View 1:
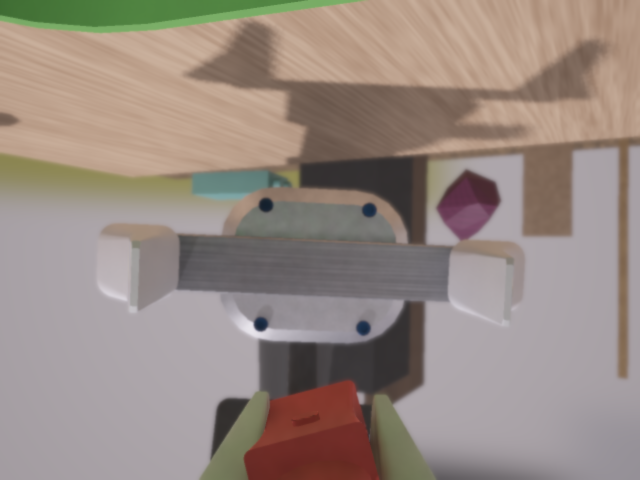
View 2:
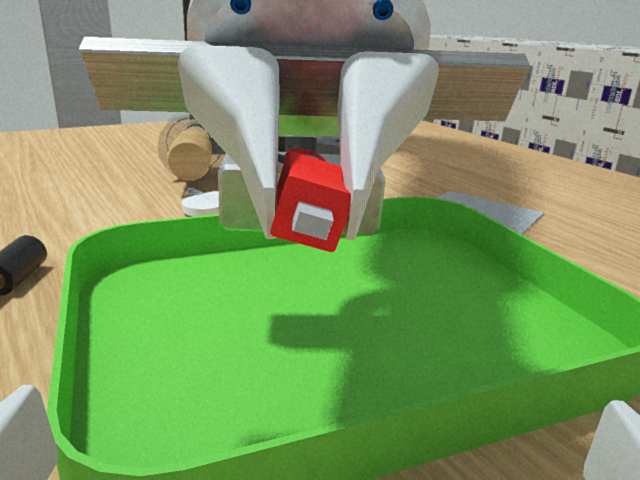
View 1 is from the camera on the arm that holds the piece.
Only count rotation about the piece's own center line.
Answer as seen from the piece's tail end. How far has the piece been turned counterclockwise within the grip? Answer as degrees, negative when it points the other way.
16.1
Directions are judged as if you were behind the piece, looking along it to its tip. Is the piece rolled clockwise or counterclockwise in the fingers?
counterclockwise
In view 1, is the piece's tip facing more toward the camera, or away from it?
away
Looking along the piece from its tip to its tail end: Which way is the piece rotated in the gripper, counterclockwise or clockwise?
clockwise
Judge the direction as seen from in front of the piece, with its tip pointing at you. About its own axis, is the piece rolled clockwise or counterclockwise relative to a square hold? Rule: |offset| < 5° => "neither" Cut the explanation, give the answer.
clockwise
